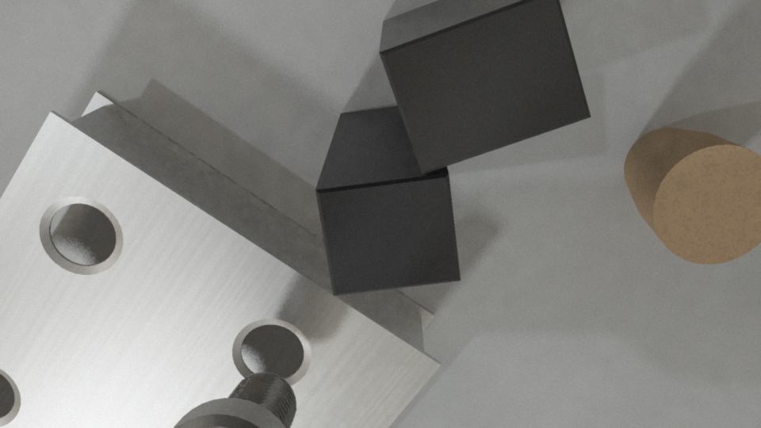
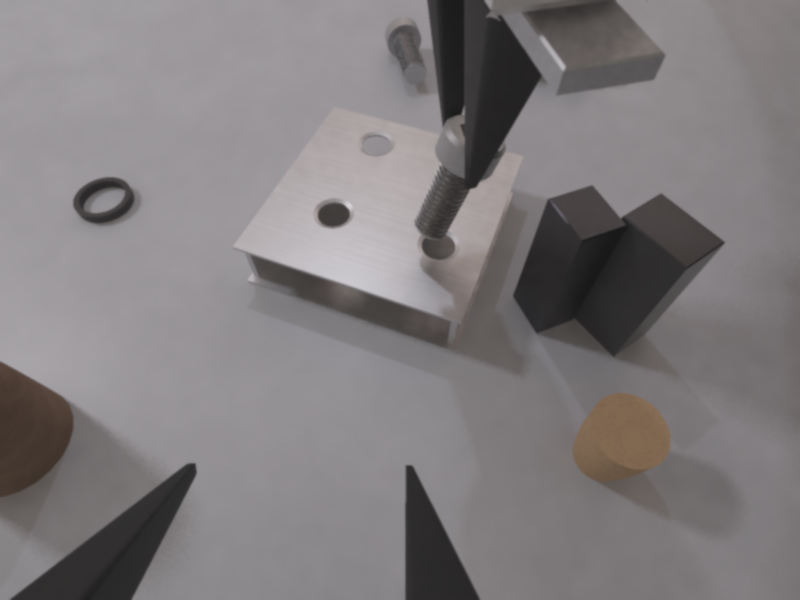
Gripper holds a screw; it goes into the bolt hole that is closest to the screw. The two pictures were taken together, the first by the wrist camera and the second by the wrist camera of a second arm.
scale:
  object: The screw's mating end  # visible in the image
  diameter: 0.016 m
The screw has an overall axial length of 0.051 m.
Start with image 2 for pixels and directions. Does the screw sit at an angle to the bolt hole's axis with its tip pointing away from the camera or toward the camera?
Toward
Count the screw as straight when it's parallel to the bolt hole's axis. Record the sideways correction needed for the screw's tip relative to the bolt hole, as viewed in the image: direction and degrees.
Right, 16°
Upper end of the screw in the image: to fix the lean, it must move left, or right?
left
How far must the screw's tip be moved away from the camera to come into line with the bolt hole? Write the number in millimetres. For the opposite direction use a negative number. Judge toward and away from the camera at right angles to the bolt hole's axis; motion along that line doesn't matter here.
2.0
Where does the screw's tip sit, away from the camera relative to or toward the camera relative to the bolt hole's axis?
Toward
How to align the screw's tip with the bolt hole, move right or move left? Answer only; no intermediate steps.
Right
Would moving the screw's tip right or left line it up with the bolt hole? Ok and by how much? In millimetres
Right, 4.6 mm
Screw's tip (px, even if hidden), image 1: [264, 403]
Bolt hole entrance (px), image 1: [271, 354]
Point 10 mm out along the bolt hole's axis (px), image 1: [265, 375]
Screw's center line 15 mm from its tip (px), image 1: [253, 423]
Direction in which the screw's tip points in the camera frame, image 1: [0.01, -0.03, 1.00]
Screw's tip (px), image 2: [430, 227]
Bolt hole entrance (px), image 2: [438, 245]
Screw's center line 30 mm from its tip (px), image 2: [455, 176]
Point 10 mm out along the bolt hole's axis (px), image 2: [440, 231]
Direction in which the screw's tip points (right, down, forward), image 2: [-0.29, 0.57, 0.77]
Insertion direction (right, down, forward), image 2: [-0.01, 0.54, 0.84]
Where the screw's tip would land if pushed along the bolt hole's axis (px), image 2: [428, 247]
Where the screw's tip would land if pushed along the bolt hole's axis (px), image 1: [273, 371]
